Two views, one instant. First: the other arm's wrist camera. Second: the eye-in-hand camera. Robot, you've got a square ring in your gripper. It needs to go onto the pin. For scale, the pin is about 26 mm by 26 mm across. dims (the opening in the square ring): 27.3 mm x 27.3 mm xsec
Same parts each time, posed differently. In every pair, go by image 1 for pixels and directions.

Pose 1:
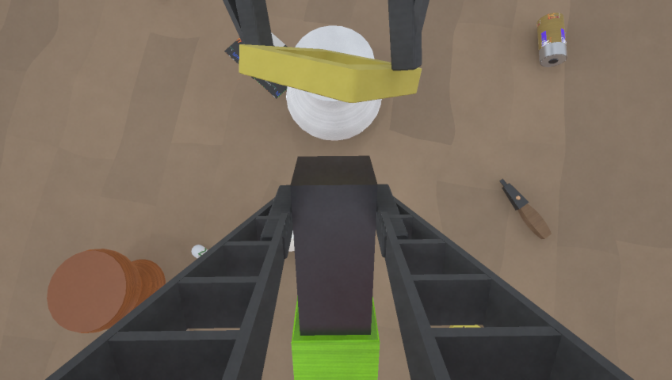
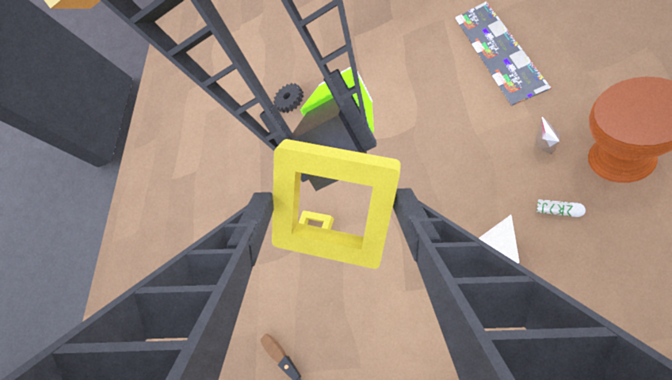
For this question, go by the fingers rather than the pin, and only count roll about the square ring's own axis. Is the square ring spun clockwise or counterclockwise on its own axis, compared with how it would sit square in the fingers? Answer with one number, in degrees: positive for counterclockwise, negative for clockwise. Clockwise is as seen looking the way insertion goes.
-7.5
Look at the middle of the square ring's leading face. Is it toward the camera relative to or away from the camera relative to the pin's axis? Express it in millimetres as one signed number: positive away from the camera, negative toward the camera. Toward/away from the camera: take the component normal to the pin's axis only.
10.8
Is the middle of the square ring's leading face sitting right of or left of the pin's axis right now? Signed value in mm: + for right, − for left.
-0.3
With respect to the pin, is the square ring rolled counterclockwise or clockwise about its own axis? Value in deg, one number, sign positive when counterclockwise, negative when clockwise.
-35.8
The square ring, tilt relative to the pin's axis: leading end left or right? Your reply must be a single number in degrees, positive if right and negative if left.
-8.2
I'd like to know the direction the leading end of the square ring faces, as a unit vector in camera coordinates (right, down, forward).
[-0.14, 0.90, 0.41]

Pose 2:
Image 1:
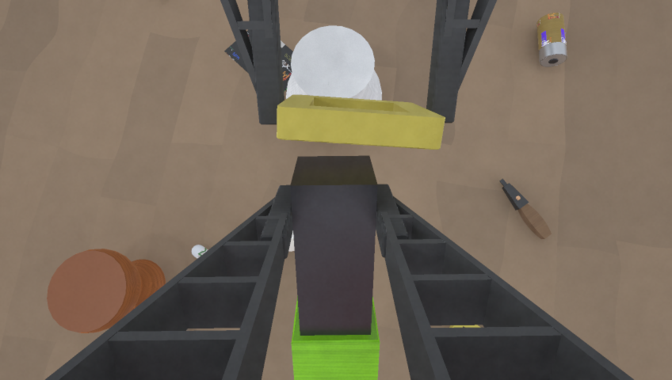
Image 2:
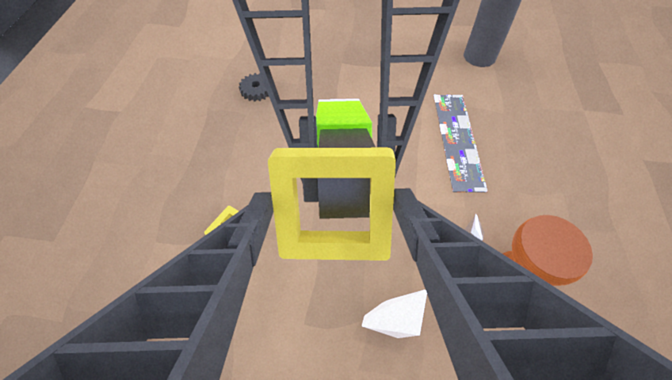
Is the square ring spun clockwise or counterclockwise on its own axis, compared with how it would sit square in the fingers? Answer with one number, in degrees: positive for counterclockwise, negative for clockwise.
0.2
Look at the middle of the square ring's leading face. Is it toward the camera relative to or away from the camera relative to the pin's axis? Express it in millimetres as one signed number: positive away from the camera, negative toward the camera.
-0.6
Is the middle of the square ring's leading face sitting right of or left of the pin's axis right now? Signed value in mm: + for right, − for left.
6.6
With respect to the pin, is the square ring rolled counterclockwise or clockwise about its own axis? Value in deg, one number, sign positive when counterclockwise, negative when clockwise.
0.0
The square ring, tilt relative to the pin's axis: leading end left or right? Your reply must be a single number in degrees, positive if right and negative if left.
-4.2
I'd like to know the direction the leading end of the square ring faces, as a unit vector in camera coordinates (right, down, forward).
[-0.07, 0.94, 0.32]

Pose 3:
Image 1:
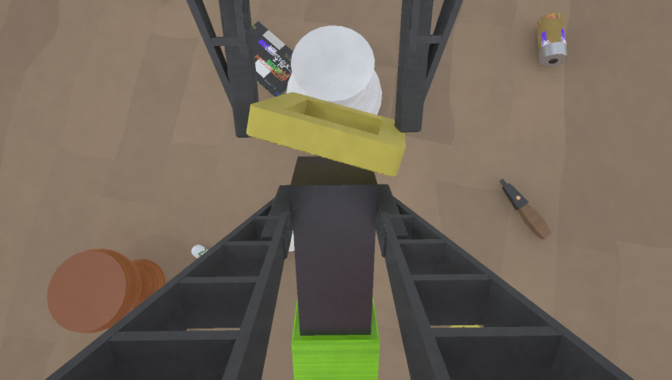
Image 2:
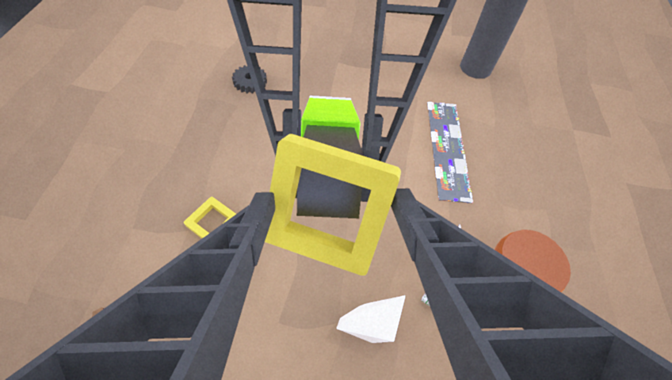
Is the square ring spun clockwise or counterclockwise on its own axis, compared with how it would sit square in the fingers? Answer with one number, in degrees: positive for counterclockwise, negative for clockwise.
-15.1
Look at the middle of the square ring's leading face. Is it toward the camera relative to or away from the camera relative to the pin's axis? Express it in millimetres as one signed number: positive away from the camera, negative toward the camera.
2.0
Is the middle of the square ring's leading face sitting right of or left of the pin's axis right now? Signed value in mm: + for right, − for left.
-0.3
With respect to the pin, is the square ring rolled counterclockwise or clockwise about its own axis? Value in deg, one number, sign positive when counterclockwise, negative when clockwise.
-10.5
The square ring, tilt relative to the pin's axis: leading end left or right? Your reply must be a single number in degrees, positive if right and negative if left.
-14.2
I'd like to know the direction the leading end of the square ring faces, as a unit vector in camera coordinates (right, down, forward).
[-0.24, 0.90, 0.36]
